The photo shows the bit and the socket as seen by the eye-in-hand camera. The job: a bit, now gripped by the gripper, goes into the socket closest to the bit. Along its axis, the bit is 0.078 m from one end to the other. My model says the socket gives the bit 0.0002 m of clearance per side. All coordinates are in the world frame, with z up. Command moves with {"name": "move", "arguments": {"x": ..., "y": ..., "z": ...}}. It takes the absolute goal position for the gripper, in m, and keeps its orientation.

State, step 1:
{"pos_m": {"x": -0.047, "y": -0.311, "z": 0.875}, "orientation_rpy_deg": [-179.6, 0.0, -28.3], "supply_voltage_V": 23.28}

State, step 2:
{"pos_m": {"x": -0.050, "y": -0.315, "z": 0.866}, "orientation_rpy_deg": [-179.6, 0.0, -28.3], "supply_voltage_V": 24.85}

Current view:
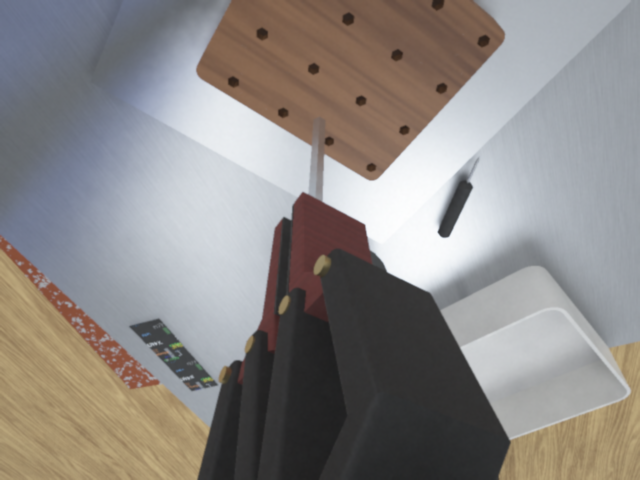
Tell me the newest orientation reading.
[-179.6, 0.0, -28.3]
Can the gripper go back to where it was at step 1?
{"name": "move", "arguments": {"x": -0.047, "y": -0.311, "z": 0.875}}
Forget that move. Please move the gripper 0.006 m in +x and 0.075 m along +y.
{"name": "move", "arguments": {"x": -0.044, "y": -0.240, "z": 0.866}}
